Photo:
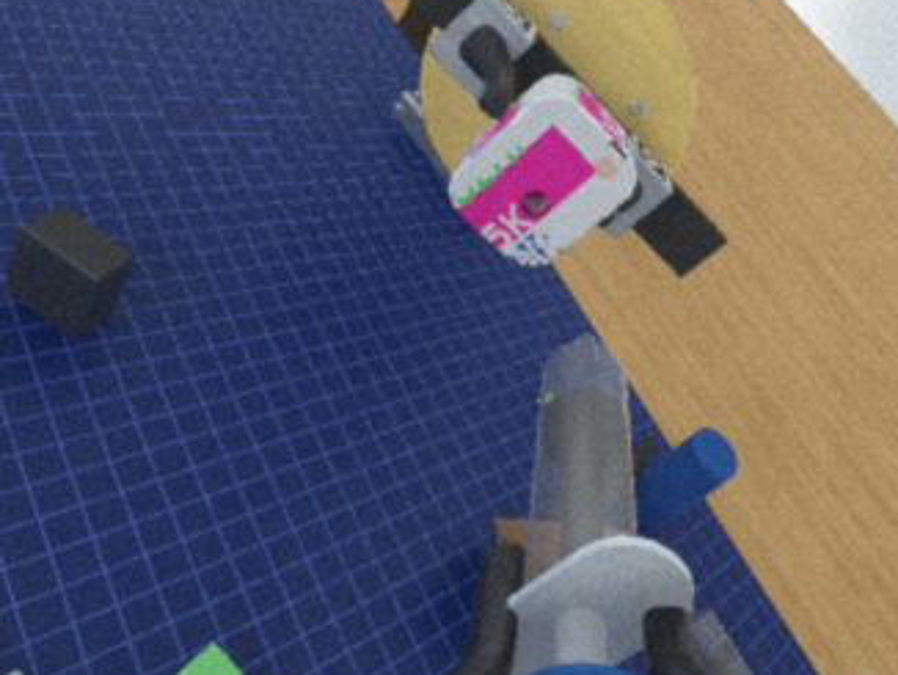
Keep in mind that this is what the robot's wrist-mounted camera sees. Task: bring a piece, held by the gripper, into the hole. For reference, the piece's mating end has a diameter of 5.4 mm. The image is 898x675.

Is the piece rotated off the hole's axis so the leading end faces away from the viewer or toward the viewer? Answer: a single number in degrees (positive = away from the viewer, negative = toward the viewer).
0
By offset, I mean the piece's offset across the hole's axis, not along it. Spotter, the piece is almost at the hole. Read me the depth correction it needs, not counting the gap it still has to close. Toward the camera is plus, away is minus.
+30.0 mm
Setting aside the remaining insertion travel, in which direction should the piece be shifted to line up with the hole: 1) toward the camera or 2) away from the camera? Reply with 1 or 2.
1
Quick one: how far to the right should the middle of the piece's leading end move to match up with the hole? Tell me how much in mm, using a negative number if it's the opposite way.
-13.4
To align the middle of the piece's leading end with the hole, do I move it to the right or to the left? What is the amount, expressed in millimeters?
left, 13.4 mm
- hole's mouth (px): [535, 204]
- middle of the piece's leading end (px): [585, 341]
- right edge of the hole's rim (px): [550, 205]
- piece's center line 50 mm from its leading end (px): [582, 504]
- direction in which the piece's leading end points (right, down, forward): [-0.03, -0.42, 0.91]
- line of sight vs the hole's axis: 23°
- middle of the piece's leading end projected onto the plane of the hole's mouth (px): [585, 327]
